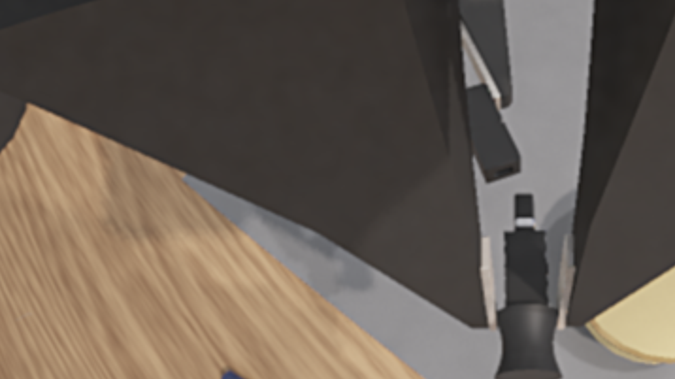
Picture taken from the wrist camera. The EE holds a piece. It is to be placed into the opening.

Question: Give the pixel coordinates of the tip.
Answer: (523, 195)

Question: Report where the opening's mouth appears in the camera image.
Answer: (504, 171)

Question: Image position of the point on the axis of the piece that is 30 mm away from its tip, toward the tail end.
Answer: (527, 332)

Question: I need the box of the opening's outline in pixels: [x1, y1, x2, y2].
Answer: [494, 166, 514, 177]

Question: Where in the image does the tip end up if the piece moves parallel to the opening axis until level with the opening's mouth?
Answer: (509, 164)

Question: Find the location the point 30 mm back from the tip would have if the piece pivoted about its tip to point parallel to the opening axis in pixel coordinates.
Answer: (580, 322)

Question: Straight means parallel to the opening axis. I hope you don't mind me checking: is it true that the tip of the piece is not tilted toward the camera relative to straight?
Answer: Yes

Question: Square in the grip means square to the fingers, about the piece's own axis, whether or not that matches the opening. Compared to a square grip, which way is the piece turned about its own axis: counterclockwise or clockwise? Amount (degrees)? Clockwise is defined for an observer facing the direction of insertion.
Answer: Unclear from this view: probably between 12° clockwise and 31° counterclockwise. A closer look or another angle would help.

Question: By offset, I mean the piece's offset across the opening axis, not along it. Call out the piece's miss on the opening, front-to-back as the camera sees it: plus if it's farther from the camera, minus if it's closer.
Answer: -2 mm

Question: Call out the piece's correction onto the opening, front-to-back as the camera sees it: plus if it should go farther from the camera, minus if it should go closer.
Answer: +2 mm

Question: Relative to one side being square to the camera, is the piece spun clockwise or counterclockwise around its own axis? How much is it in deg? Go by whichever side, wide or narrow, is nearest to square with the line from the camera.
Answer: Can't tell exactly from this view: somewhere between 24° clockwise and 19° counterclockwise. A closer look or another angle would help.

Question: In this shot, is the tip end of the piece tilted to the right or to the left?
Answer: It's tilted to the right.

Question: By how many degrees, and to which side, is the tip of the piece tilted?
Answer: 20° to the right

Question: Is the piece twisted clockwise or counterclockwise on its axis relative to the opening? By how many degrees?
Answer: Unclear from this view: probably between 36° clockwise and 7° counterclockwise. I'd look again from closer, or from another side.

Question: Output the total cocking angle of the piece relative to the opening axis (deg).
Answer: 20°
